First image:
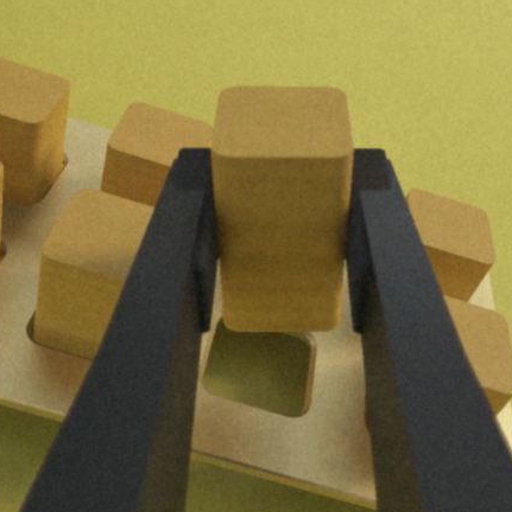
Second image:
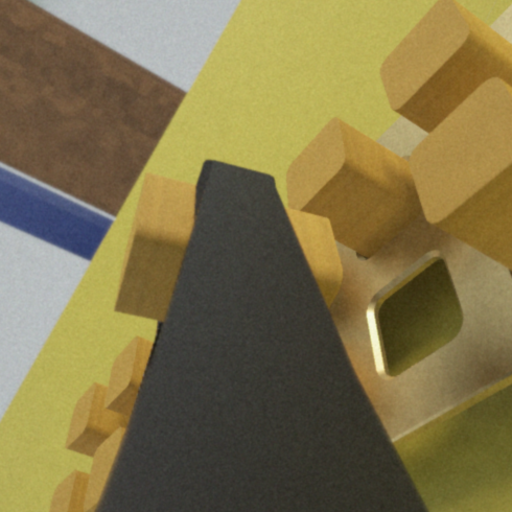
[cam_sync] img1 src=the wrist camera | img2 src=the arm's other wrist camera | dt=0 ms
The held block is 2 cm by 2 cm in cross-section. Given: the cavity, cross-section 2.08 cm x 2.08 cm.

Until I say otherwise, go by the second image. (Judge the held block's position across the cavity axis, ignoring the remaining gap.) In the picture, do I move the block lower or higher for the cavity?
Move it higher in the picture.
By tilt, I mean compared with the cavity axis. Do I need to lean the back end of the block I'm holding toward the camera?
Yes.
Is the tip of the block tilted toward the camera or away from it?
toward
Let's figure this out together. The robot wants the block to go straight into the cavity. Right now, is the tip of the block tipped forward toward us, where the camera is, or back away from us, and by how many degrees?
Forward toward us, 9 degrees.
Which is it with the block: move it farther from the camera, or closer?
Move it farther from the camera, 0.9 mm.
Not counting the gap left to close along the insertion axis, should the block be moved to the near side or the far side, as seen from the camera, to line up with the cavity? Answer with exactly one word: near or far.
far
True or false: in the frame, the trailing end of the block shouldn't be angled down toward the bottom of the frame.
True
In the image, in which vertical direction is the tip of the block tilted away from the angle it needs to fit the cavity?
Up
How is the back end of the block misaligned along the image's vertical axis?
Tilted down
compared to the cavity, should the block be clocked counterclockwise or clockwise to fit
clockwise
